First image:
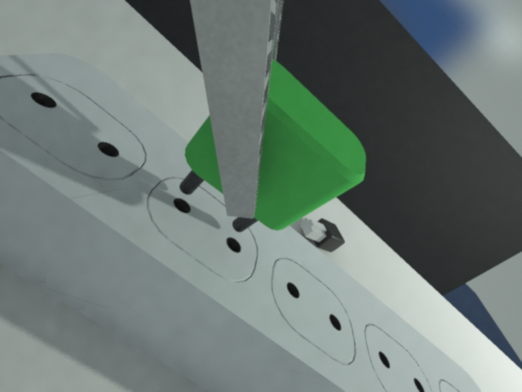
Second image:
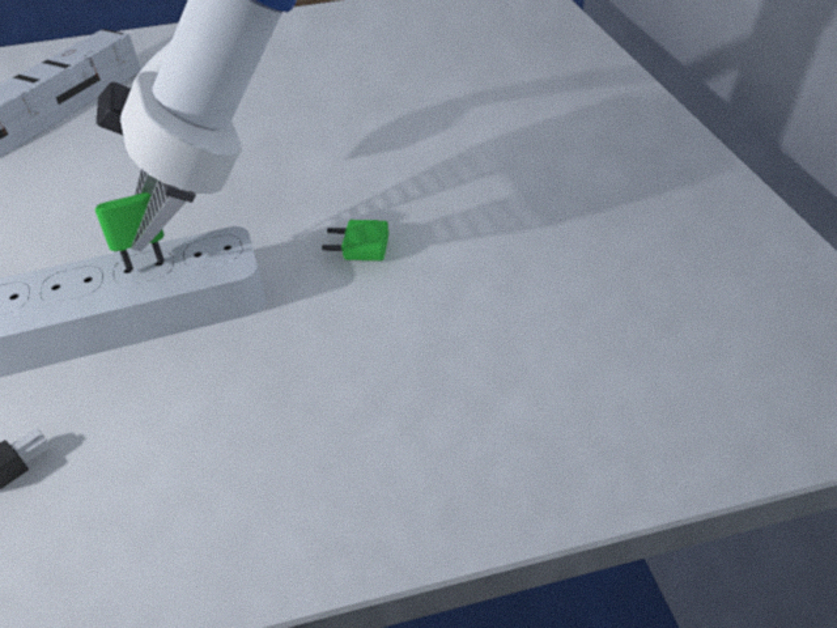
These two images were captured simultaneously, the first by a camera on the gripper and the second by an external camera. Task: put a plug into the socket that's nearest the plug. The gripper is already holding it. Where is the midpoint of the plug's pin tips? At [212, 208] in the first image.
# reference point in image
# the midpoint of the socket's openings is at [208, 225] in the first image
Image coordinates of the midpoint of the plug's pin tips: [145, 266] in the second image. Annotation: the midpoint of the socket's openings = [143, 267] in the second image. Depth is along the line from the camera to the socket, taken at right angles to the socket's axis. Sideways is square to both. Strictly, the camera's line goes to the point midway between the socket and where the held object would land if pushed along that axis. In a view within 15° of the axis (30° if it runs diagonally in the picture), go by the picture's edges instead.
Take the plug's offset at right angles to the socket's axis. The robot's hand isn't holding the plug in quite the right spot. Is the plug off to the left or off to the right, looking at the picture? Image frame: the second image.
It's off to the right.

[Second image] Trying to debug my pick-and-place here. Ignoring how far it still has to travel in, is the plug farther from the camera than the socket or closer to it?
Closer

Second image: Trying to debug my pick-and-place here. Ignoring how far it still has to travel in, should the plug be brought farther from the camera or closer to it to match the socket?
Farther

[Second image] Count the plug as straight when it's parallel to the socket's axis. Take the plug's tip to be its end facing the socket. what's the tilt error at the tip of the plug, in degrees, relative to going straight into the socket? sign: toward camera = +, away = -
+18°

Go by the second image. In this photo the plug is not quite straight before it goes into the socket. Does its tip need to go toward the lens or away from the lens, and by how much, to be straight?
Away from the lens, 18°

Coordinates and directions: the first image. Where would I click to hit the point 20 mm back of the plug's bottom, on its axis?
[250, 173]

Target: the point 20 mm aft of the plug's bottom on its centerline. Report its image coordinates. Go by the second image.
[135, 236]

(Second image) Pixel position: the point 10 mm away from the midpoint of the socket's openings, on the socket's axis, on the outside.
[138, 254]

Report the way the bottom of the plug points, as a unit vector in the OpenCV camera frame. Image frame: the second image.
[0.15, 0.88, 0.45]

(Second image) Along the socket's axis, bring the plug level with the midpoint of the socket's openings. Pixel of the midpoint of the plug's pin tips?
[147, 269]

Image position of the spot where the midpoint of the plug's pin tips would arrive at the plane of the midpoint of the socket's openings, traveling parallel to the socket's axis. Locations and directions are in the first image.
[206, 214]
